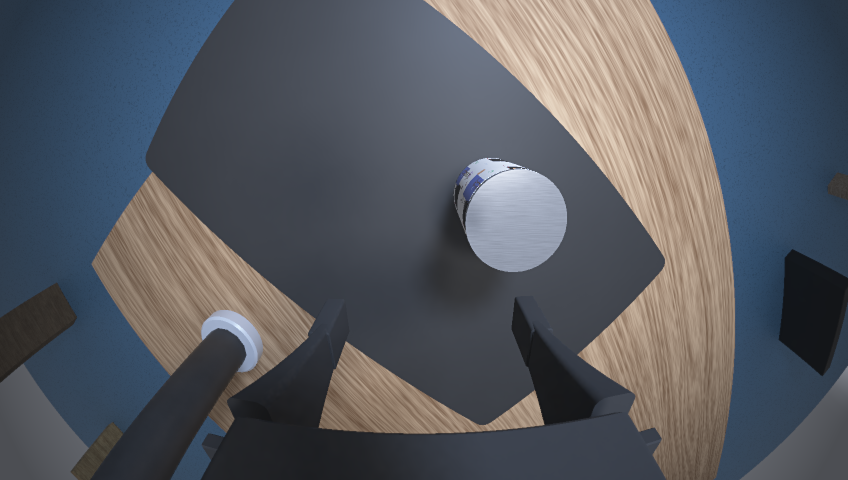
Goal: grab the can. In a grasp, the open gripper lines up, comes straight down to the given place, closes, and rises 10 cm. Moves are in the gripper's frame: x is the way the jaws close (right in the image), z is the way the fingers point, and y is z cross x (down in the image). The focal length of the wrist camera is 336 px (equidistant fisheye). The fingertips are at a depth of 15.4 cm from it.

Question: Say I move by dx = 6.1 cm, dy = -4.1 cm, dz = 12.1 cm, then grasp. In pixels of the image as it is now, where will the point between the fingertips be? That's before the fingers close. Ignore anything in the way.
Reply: (506, 186)

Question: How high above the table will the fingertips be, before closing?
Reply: 7.1 cm

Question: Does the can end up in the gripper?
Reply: Yes

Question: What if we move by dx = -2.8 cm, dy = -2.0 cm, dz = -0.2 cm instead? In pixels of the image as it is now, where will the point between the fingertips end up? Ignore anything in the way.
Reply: (366, 279)

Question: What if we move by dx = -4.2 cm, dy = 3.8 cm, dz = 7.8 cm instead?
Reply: (372, 305)

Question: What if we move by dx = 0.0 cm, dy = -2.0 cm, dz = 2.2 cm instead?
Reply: (430, 260)

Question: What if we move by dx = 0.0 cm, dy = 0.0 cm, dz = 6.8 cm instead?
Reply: (429, 262)
